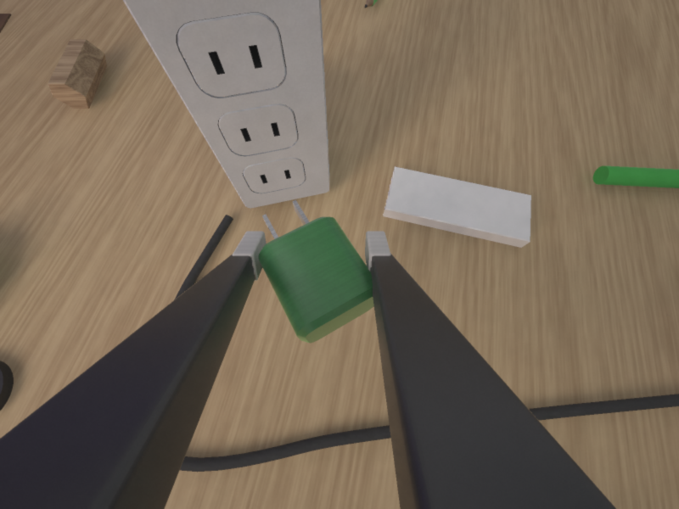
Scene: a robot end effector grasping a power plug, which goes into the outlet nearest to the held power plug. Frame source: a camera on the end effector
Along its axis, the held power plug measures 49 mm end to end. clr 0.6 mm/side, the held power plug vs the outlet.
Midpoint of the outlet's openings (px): [260, 132]
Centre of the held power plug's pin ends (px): [280, 211]
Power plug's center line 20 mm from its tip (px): [303, 251]
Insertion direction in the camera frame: [-0.24, -0.91, 0.35]
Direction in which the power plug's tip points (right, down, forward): [-0.50, -0.78, 0.37]
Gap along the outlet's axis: 38.4 mm
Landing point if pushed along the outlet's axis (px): [266, 137]
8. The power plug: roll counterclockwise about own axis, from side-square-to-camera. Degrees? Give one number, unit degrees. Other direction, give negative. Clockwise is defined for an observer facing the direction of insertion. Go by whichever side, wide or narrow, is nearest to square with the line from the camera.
-5.8
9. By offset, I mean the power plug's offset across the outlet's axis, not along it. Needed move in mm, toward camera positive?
2.9 mm
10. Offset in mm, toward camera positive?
-2.9 mm
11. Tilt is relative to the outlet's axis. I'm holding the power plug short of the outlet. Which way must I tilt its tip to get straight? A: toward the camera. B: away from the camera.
A
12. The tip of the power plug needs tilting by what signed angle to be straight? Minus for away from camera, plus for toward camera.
+5.6°
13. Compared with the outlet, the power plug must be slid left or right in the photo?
Left
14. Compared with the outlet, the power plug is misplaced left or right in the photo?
Right
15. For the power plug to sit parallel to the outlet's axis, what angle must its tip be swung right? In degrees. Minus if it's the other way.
15.7
